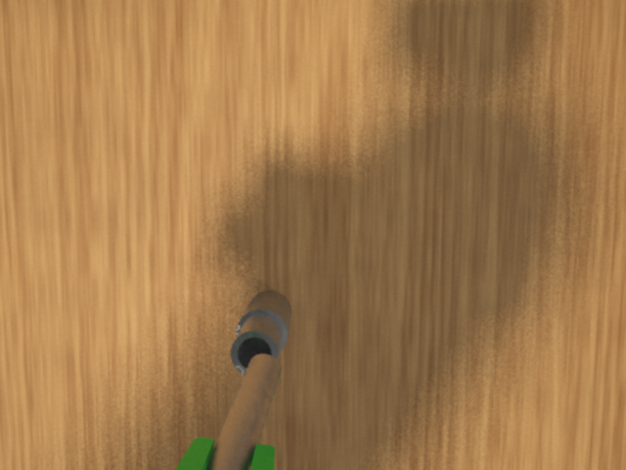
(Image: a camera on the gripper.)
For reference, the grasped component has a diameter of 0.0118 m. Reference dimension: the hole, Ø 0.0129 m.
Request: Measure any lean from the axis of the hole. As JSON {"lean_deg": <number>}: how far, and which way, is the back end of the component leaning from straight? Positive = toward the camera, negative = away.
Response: {"lean_deg": -20.7}
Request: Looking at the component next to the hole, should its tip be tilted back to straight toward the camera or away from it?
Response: Its tip should be tilted back away from the camera.
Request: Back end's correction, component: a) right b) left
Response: a
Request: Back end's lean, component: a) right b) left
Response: b
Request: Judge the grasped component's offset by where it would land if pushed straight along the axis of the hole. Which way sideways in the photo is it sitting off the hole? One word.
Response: right
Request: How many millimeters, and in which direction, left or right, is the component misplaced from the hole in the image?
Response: 5.3 mm, right
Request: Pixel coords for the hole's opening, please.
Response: [254, 354]
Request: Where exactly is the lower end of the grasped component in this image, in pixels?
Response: [266, 364]
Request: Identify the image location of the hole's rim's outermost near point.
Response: [259, 338]
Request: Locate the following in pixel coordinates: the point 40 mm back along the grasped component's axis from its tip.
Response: [233, 454]
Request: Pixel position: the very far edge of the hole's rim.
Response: [249, 369]
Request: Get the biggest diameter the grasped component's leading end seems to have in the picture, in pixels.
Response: 25 px
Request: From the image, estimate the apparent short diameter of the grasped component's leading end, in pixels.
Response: 19 px
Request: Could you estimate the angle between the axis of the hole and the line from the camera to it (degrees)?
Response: 19.5°
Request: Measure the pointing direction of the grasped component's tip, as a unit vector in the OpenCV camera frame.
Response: [0.15, -0.41, 0.90]
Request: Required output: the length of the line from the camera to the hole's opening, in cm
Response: 19.7 cm
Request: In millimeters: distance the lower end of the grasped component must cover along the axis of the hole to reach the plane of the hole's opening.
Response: 10.3 mm
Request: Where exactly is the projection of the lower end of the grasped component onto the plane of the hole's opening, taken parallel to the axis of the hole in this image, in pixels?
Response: [268, 355]
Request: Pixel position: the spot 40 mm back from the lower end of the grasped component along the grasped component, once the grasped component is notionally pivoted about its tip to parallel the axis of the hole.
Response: [252, 414]
